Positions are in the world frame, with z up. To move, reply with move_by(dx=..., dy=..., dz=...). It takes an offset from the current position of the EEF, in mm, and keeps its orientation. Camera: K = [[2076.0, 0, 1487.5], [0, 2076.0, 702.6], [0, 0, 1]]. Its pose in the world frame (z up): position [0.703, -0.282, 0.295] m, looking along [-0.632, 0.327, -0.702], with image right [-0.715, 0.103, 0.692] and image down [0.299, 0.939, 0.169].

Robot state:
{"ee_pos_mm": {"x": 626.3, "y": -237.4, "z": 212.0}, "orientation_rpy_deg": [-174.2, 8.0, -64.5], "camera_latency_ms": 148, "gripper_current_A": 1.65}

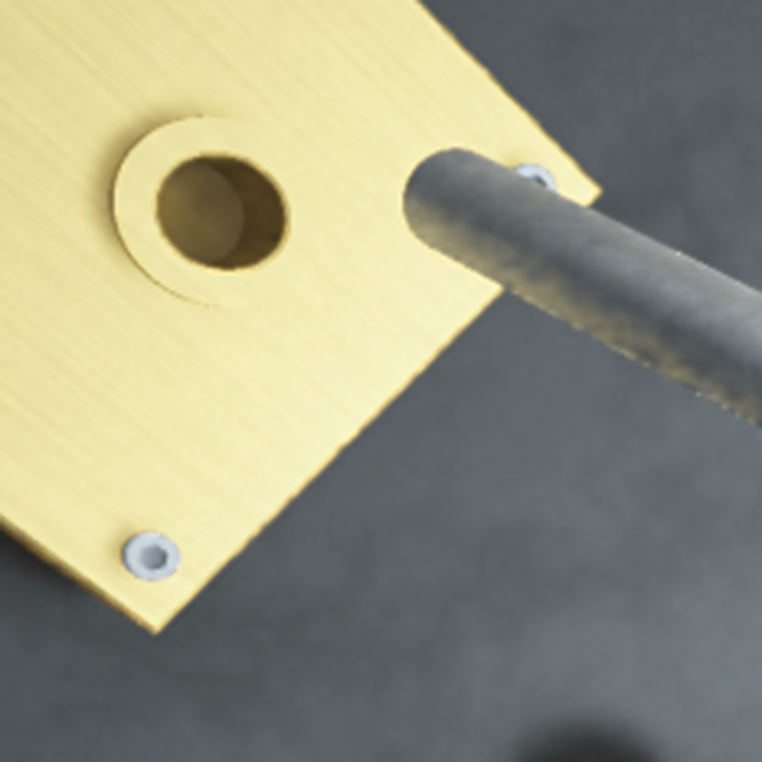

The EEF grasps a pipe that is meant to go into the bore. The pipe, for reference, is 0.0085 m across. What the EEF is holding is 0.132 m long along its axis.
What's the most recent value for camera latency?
148 ms
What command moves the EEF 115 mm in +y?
move_by(dx=0.0, dy=115.0, dz=0.0)
